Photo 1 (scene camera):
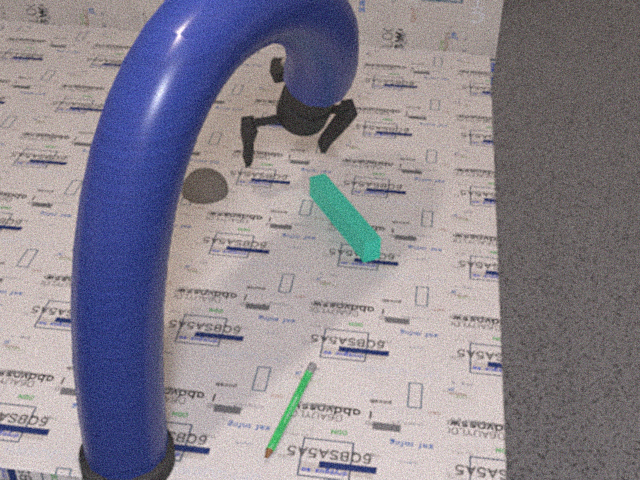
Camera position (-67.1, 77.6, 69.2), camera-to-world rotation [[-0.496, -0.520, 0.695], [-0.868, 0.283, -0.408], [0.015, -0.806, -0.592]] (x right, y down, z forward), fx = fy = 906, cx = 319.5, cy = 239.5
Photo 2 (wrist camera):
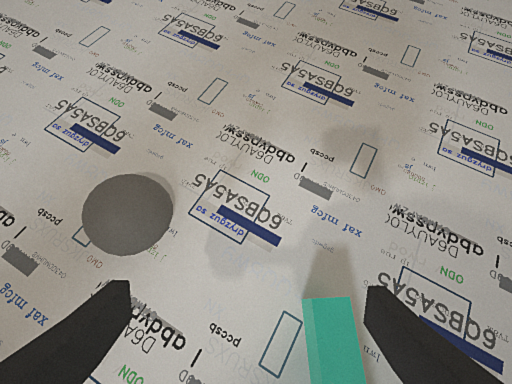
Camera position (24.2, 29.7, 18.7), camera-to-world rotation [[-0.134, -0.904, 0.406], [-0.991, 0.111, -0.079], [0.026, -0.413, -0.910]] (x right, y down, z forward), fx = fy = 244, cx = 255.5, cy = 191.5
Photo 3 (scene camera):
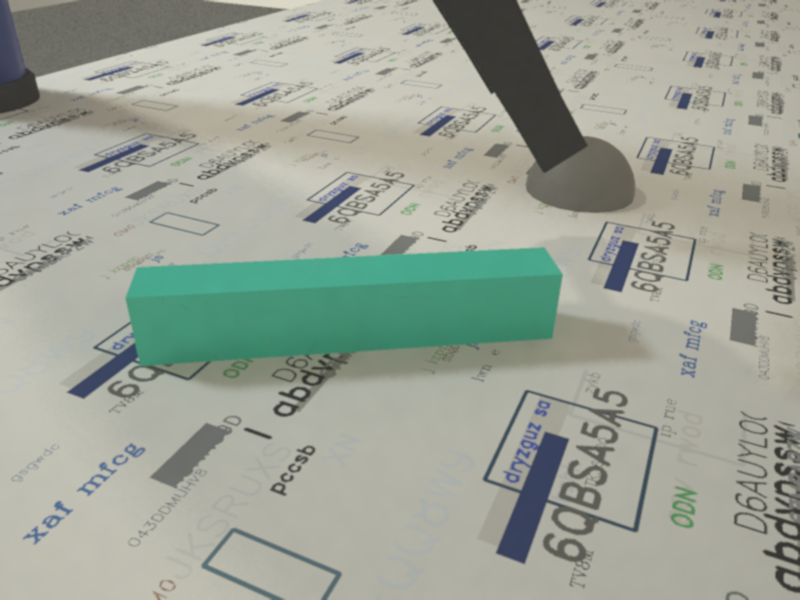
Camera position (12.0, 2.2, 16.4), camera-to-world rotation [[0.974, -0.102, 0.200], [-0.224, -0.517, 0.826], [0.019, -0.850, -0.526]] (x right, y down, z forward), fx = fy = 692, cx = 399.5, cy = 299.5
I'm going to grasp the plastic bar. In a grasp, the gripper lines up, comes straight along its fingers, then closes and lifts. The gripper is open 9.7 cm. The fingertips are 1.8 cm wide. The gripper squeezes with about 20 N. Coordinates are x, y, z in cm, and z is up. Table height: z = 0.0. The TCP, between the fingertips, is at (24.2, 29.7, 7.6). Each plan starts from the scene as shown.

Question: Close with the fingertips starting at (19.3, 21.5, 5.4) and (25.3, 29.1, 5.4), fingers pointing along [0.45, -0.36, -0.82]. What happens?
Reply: The fingers miss it, and close on air.

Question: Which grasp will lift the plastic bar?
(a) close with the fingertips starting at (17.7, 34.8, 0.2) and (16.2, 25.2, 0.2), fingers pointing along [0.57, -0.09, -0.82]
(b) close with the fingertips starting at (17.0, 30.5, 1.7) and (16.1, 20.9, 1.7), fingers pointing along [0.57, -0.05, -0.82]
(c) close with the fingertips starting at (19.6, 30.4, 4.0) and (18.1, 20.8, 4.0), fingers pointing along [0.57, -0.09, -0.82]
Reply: (b)

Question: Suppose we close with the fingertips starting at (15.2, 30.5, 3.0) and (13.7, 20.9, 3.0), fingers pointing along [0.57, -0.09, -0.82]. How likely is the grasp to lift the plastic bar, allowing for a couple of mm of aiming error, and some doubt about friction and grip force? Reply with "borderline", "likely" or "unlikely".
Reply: likely

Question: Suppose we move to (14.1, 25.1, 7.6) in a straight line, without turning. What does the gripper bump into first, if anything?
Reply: Nothing

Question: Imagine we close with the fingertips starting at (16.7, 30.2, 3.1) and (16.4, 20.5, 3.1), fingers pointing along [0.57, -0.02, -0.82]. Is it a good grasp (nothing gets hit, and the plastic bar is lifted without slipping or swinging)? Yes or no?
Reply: Yes

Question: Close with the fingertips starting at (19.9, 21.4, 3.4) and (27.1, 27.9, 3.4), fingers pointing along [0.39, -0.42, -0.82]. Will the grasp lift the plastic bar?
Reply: No

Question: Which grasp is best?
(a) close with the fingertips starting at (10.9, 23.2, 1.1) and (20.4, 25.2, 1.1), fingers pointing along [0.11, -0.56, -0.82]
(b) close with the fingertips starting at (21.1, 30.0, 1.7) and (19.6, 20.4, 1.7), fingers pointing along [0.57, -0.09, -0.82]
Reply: (b)
